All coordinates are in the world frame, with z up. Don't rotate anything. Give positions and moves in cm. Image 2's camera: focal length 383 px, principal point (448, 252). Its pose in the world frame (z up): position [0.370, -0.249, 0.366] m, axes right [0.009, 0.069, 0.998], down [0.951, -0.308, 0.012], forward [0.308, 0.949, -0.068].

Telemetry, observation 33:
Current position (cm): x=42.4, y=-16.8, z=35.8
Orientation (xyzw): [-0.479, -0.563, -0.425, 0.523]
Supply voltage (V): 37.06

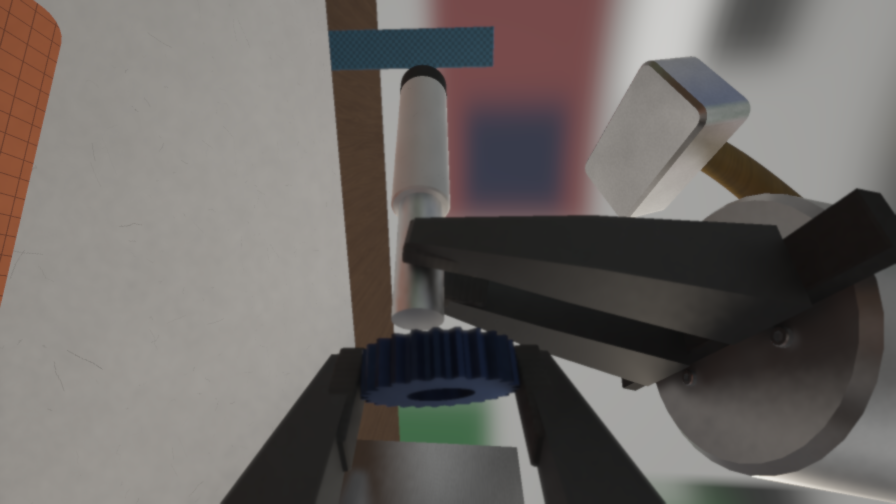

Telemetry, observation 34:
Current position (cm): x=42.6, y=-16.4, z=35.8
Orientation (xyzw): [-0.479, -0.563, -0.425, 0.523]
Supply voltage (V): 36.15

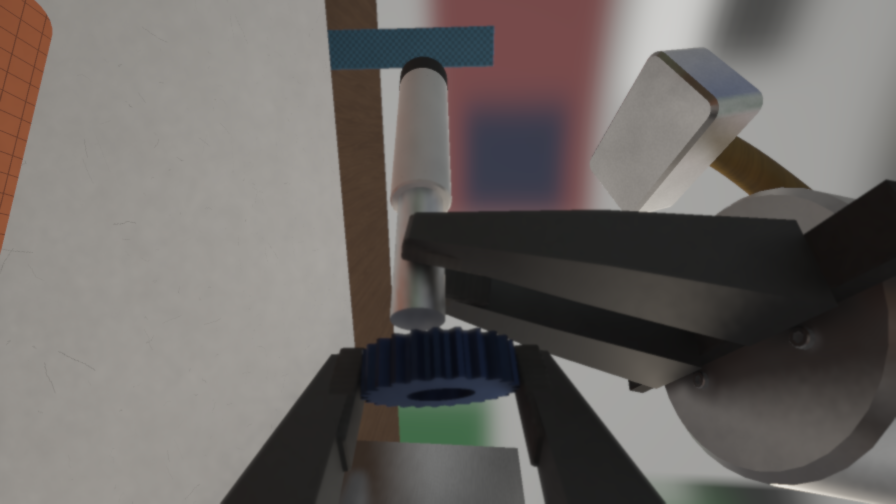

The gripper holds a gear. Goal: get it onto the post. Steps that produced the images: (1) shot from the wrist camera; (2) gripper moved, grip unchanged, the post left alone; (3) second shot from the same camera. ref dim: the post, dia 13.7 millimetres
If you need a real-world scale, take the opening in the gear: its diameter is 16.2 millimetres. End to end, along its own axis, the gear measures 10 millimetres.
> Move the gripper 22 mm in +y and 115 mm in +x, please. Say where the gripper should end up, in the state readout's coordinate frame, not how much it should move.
x=54.1, y=-14.2, z=35.8
